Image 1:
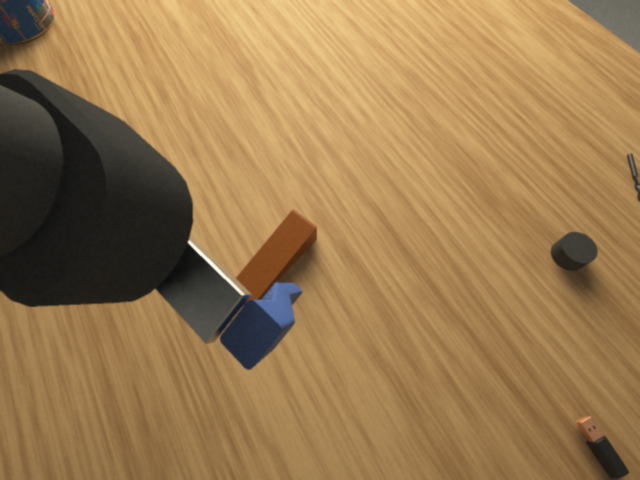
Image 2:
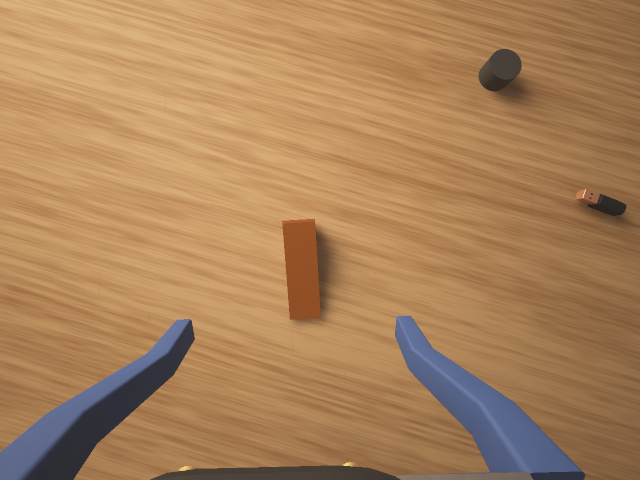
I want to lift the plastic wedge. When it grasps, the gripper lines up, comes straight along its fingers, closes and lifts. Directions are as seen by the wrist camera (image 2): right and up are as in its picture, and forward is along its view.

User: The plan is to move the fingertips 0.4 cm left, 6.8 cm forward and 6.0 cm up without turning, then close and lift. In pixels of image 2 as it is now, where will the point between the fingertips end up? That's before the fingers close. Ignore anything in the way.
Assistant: (297, 214)

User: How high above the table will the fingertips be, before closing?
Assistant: 2.4 cm

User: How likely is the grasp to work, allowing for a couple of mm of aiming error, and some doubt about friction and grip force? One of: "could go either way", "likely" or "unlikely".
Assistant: could go either way

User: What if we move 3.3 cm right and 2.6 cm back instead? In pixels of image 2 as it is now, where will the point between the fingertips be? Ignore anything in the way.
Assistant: (374, 349)

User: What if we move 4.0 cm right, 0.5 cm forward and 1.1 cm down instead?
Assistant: (376, 347)

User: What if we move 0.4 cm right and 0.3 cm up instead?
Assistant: (303, 322)

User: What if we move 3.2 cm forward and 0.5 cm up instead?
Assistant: (299, 303)

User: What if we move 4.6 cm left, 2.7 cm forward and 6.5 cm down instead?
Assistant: (217, 428)

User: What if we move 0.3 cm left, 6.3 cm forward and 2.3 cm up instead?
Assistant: (299, 267)

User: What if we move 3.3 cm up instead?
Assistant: (295, 259)

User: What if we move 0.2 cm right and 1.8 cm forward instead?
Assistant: (301, 317)
